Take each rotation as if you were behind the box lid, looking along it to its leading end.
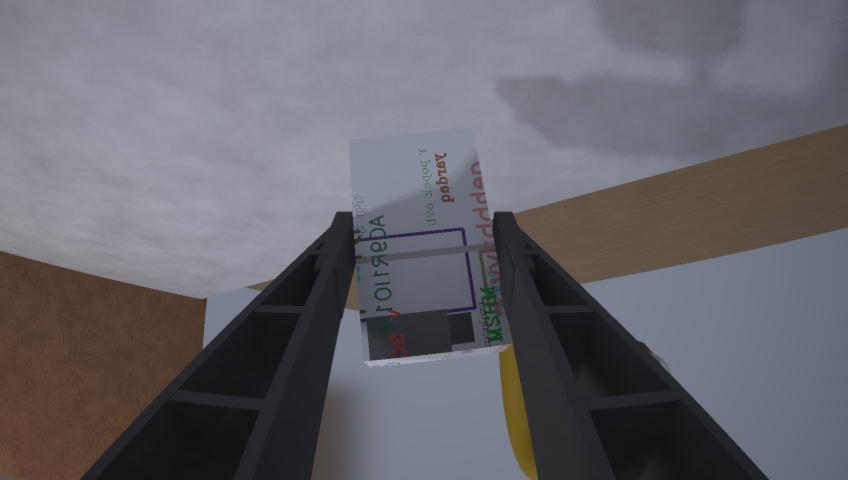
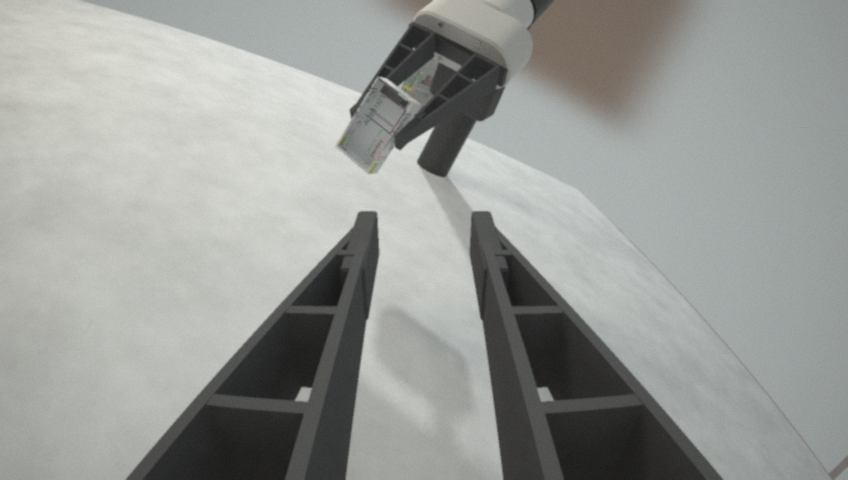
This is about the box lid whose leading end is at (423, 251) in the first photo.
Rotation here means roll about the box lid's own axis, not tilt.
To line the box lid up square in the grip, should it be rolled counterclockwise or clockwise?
Clockwise
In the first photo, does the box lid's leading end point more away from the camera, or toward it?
Away
